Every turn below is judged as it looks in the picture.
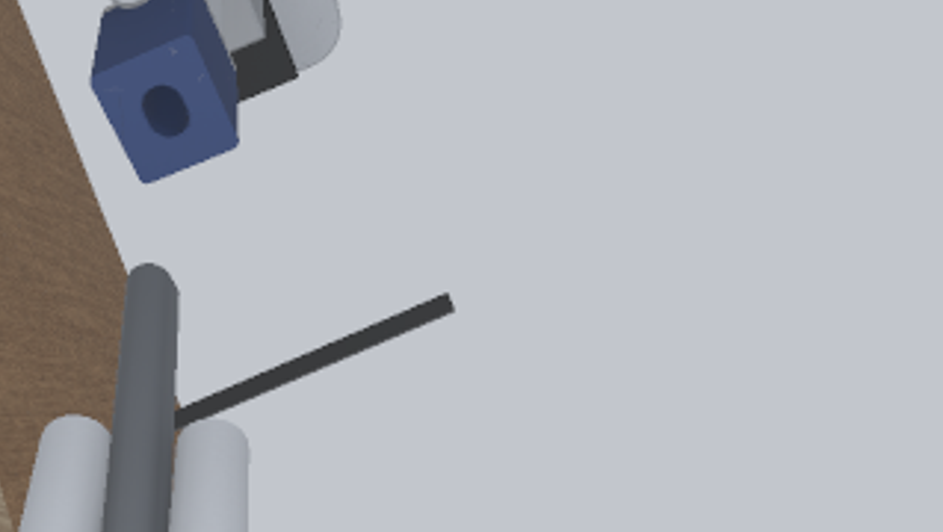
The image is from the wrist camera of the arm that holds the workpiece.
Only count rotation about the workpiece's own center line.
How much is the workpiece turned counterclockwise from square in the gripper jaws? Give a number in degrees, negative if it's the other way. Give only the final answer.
+24
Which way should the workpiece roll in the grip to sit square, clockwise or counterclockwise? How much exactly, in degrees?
24° clockwise
